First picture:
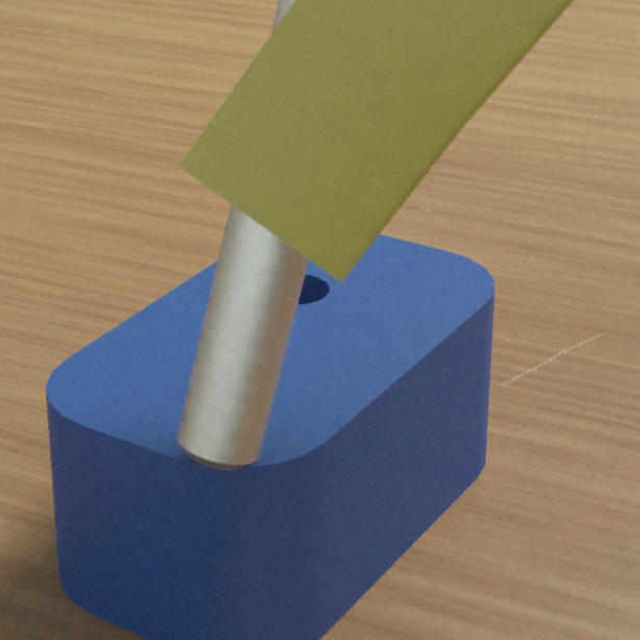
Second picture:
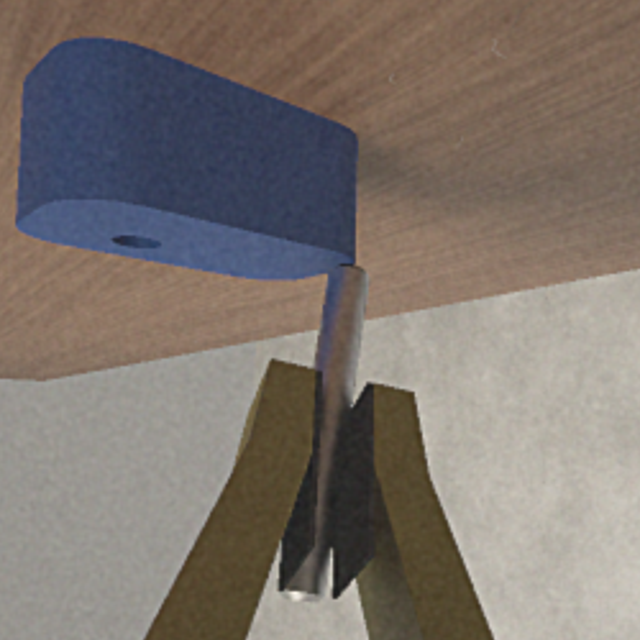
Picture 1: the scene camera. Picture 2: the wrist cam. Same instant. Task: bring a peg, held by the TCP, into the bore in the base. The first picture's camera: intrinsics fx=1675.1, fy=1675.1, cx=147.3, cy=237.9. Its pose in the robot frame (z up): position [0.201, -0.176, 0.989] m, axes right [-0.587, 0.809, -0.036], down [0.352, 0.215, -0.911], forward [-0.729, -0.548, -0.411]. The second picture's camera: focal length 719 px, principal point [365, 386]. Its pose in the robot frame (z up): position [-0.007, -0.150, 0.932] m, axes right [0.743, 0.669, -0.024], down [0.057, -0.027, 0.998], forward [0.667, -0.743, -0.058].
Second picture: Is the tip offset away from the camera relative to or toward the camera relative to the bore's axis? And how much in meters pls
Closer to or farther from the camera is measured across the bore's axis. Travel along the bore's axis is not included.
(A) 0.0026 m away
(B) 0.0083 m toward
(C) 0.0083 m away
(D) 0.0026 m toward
C

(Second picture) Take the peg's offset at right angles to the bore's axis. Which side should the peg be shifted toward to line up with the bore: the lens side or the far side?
the lens side

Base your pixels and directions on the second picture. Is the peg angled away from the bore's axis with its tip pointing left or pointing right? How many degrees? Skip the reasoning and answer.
right, 8°

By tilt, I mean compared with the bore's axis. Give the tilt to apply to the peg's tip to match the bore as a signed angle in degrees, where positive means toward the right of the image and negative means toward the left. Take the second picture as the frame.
-8°

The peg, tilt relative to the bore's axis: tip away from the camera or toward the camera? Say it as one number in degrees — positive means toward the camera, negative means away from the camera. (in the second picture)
-14
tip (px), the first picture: [215, 456]
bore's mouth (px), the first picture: [293, 288]
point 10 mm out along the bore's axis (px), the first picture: [293, 212]
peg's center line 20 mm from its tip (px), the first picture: [261, 267]
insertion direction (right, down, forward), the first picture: [0.04, 0.91, 0.41]
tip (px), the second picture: [350, 270]
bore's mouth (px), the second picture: [136, 242]
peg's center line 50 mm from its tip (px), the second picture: [311, 523]
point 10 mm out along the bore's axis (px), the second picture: [134, 298]
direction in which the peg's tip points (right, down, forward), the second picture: [0.13, -0.94, 0.31]
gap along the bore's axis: 0.0010 m
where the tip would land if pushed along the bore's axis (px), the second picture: [350, 266]
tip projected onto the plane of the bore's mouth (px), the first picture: [215, 464]

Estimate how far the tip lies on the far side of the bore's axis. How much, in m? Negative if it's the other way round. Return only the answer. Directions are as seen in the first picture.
-0.0395

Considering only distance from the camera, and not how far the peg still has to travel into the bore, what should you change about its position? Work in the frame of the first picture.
Move it farther from the camera

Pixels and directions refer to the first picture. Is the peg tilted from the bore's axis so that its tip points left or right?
left
